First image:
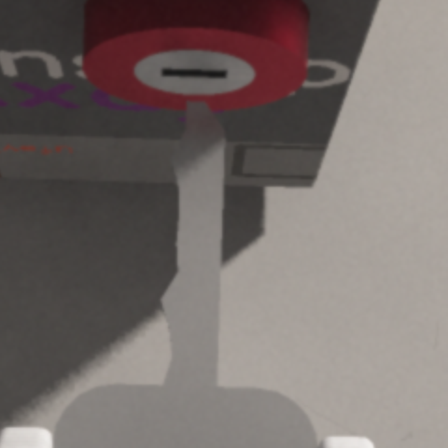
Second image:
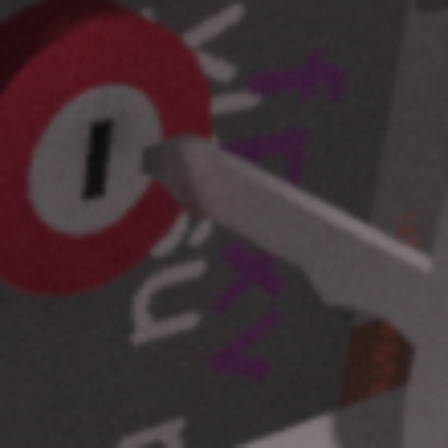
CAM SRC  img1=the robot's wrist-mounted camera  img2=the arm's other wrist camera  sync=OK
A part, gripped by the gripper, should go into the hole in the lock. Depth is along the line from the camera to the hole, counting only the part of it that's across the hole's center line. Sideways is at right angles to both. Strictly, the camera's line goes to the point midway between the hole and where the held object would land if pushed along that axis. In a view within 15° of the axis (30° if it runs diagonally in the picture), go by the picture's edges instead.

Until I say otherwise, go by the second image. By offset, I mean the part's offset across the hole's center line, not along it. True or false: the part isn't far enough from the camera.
False
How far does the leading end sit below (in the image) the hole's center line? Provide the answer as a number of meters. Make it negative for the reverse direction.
-0.002
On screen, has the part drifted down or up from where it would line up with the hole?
Up
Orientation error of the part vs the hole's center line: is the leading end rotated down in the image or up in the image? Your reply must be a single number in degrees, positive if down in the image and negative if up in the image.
1
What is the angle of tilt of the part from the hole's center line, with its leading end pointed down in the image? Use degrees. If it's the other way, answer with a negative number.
1
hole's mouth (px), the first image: [194, 72]
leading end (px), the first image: [195, 104]
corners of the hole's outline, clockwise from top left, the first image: [161, 67], [227, 69], [226, 78], [161, 75]
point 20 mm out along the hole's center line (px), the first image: [186, 268]
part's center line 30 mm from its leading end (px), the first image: [186, 391]
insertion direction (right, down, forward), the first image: [0.04, -1.00, 0.03]
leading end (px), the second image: [150, 158]
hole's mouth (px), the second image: [97, 159]
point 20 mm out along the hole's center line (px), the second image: [271, 265]
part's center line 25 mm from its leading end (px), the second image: [385, 286]
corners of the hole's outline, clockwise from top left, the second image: [89, 121], [113, 117], [104, 196], [80, 202]
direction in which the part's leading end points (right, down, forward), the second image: [-0.75, -0.34, 0.57]
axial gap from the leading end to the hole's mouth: 0.002 m
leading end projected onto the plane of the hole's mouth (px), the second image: [135, 149]
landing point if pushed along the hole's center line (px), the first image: [196, 85]
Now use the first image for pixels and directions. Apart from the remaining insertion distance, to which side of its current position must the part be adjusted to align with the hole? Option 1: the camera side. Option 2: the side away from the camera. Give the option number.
1
